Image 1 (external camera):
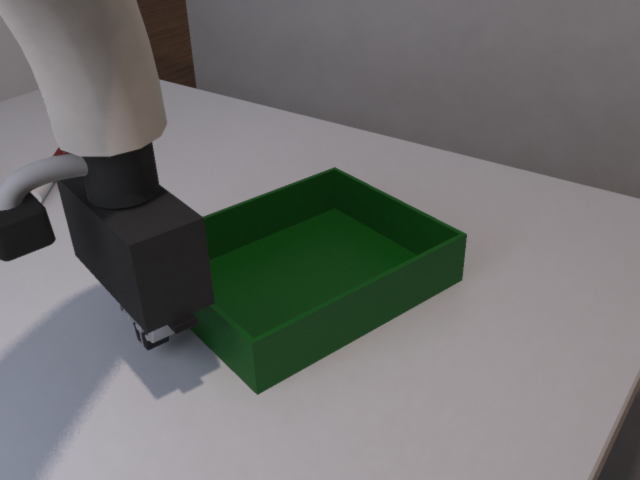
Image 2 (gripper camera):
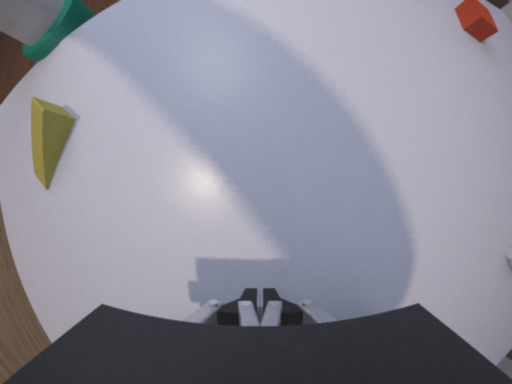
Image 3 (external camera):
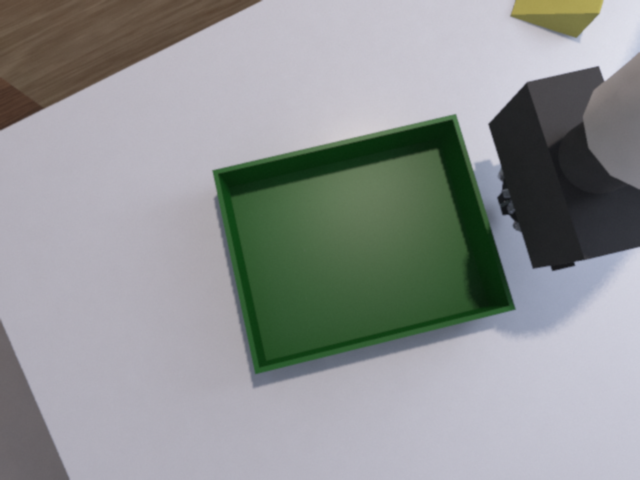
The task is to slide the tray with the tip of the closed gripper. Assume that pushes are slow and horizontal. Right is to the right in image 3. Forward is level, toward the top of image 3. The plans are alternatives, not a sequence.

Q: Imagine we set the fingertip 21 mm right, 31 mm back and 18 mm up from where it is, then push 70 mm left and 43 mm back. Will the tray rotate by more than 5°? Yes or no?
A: Yes

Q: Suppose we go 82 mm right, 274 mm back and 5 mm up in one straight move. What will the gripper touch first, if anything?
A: Nothing

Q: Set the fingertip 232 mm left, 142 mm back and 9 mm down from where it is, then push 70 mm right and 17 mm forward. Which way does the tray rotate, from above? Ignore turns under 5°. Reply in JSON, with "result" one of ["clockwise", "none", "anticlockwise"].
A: {"result": "anticlockwise"}
